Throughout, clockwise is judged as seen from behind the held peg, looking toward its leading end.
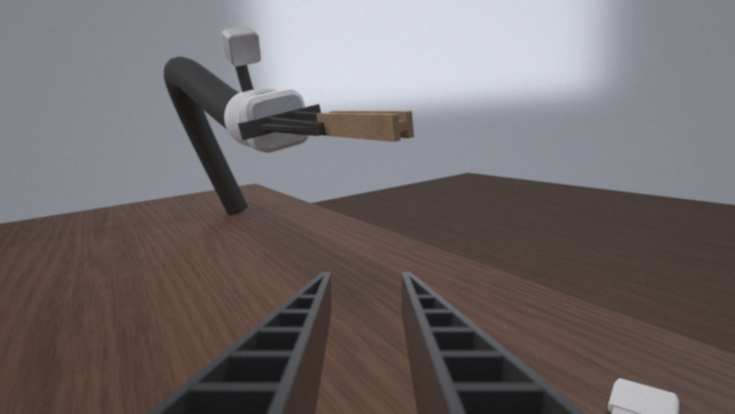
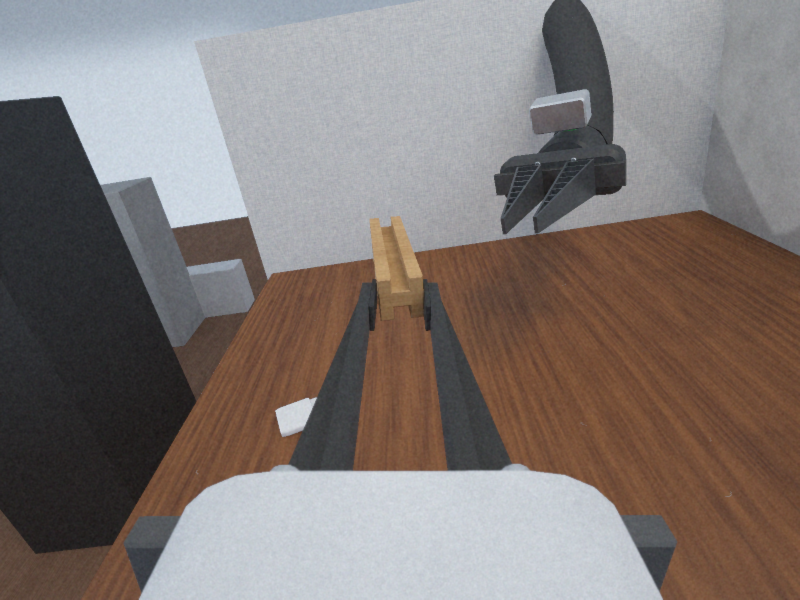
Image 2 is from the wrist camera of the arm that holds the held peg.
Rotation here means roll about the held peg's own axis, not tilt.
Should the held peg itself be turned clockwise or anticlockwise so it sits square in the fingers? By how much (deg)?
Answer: clockwise, 4 deg

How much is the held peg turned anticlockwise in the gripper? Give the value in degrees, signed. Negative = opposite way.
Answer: 4
